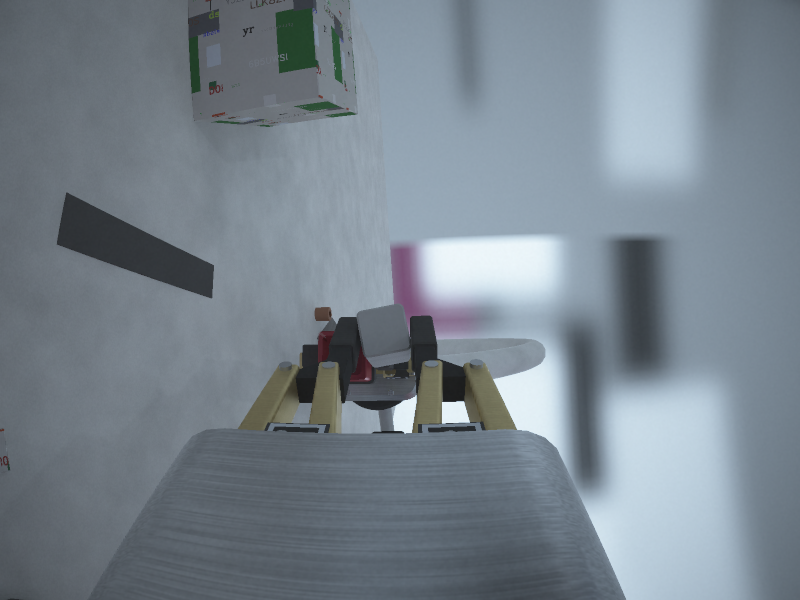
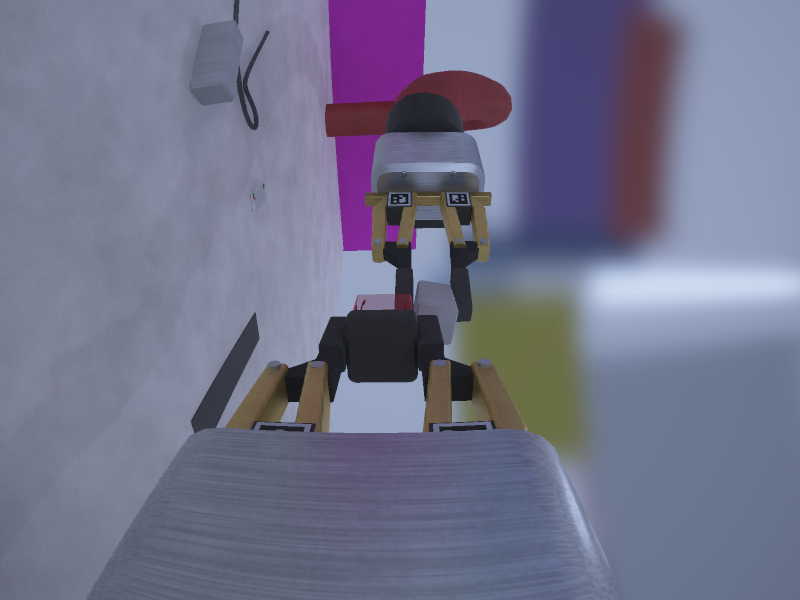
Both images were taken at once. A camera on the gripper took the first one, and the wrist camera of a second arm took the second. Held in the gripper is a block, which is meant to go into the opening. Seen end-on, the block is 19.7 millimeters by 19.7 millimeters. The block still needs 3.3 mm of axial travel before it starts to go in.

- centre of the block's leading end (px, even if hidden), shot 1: (387, 345)
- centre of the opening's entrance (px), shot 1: (341, 355)
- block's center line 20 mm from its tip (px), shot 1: (386, 339)
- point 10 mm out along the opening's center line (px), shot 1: (338, 353)
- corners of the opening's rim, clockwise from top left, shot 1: (322, 335), (361, 334), (361, 375), (322, 375)
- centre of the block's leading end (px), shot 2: (435, 324)
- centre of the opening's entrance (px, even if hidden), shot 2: (384, 319)
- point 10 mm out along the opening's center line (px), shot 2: (385, 312)
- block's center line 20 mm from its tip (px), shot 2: (433, 311)
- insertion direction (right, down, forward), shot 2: [0.00, 0.32, -0.95]
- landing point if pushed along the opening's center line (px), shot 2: (435, 326)
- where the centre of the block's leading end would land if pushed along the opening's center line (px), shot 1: (388, 346)
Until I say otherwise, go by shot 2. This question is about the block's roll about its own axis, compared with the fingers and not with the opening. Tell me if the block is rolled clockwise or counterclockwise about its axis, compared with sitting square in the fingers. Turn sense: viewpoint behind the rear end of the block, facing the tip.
counterclockwise
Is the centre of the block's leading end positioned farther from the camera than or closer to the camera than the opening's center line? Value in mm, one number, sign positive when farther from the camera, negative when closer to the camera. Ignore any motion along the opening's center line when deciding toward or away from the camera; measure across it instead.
5.3
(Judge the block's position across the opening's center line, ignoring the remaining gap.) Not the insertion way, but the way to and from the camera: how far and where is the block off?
5.3 mm too far from the camera
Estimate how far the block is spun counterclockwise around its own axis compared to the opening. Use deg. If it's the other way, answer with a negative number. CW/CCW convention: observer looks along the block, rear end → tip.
10
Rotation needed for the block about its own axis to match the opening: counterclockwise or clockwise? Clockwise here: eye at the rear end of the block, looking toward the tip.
clockwise
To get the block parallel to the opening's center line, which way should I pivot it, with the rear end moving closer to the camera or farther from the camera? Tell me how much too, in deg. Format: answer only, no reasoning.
2° closer
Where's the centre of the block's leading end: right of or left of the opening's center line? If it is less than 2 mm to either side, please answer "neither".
right
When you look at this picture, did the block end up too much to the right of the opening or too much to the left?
right
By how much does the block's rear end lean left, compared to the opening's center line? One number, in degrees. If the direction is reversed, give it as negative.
-2
